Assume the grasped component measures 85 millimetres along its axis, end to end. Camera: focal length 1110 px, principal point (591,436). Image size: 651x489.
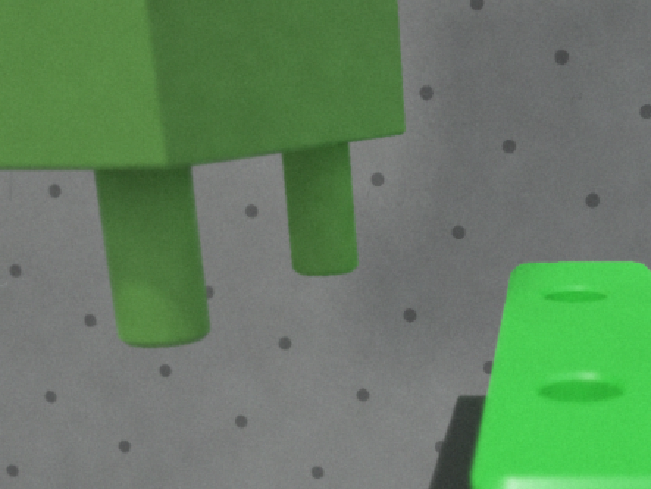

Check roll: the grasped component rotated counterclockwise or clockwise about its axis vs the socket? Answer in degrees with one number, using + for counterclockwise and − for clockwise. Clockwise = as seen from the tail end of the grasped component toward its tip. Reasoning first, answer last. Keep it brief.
Across its tip, its midline runs from (224,299) to (291,301)
Matched to the socket, that would run from (221,301) to (293,299)
So it's rolled about 11° clockwise
Answer: -11
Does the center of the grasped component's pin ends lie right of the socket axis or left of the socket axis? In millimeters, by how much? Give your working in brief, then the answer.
Tip at (257,300), socket at (577,333)
Gap along the axis ≈ 4.3 mm
Pushed straight in, it lands at (262,338)
Its miss has a component of 315.3 px left
Scale that way ≈ 9.26 px/mm
Offset = 315.3 / 9.26 = 34.0 mm
Answer: 34.0 mm left
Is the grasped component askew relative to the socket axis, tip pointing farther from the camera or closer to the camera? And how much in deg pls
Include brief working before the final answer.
If it were straight, the grasped component would be seen about 77° from end-on
It's seen about 80° from end-on
Its tail end leans 80 - 77 = 3° farther from the camera, so its tip points closer to the camera
Answer: 3° closer
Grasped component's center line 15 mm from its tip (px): (242,156)
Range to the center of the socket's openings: 12.3 cm
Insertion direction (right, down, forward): [0.00, 0.93, 0.35]
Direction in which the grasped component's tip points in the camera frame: [0.01, 0.95, 0.31]
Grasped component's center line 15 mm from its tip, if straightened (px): (241,156)
